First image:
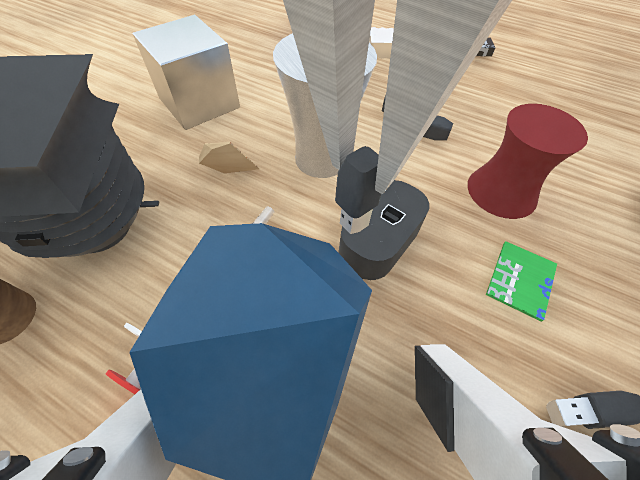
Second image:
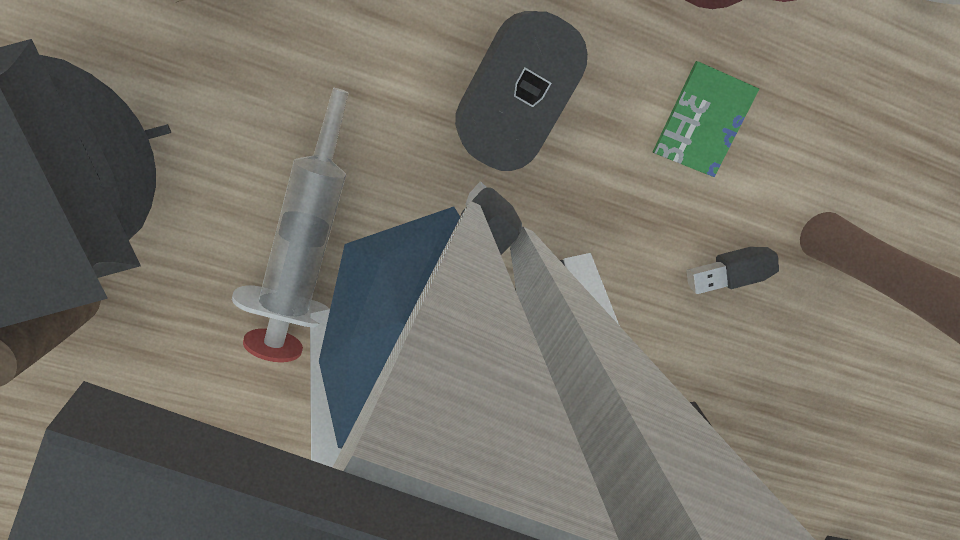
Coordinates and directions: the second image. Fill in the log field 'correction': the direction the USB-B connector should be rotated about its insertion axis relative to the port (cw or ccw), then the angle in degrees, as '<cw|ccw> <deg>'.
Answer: ccw 13
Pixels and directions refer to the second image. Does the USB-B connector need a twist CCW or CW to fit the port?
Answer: It needs a 13° twist CCW.
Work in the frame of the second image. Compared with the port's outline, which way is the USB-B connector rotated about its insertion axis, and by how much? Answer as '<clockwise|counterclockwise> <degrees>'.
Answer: clockwise 13
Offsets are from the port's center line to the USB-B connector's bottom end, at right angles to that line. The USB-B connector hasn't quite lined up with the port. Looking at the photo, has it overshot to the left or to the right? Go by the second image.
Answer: It has overshot to the left.
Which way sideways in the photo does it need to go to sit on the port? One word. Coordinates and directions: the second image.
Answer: right
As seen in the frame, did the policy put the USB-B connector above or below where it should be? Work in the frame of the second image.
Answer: Below
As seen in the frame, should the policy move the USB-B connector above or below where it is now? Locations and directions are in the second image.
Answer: Above
